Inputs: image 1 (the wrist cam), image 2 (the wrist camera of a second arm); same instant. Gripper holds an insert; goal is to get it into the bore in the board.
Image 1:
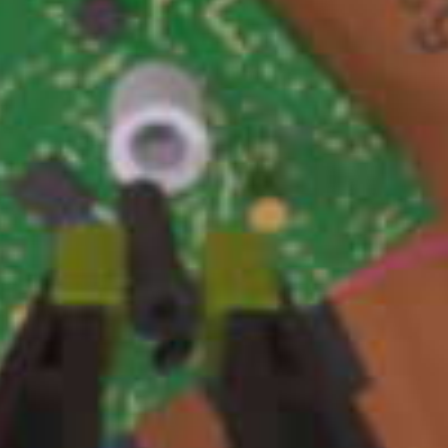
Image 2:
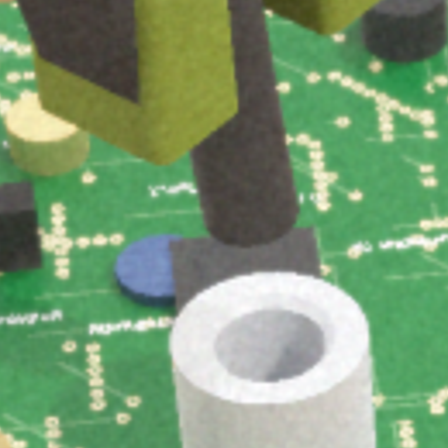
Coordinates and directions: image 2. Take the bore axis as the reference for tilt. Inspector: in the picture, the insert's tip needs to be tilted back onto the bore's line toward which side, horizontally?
Left

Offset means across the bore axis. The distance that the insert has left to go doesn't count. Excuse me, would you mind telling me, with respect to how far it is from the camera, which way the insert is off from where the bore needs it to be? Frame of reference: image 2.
Too far from the camera

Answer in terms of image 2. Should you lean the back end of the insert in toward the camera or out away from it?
away
